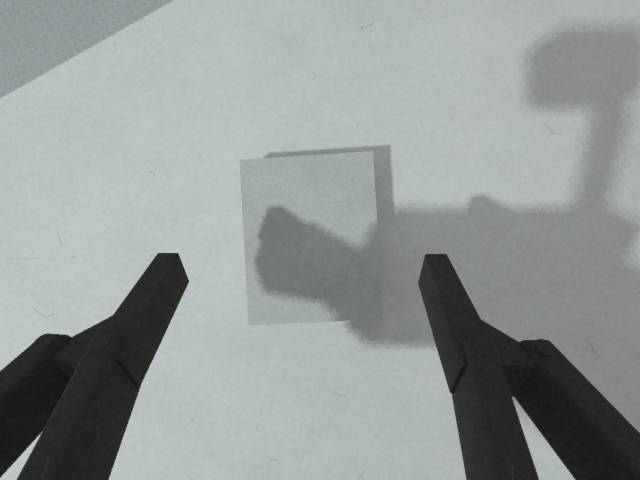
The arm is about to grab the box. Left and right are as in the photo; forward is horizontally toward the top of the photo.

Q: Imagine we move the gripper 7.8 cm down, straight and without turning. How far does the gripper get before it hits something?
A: About 6.3 cm

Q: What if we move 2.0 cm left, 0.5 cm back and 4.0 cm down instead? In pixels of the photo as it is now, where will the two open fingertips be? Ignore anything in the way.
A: [180, 272] and [356, 273]
